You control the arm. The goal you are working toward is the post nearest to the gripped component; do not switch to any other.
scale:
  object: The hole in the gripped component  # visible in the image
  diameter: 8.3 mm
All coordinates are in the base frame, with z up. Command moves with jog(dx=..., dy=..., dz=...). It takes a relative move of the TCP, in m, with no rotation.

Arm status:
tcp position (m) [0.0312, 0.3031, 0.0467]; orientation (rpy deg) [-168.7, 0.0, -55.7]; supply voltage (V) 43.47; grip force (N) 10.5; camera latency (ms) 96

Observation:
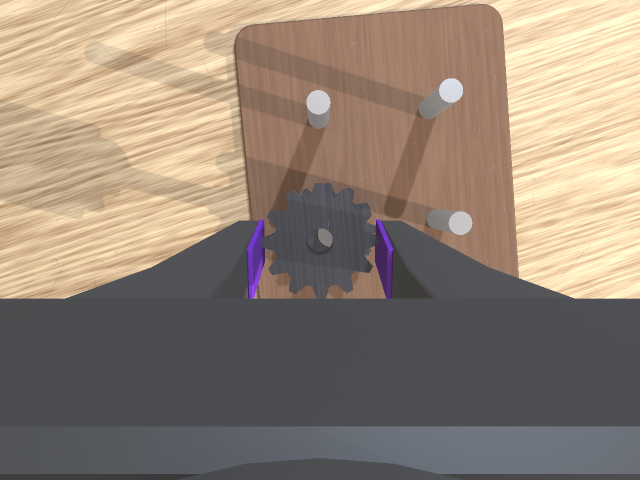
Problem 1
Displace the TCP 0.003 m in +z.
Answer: jog(dx=0.0000, dy=0.0000, dz=0.0030)
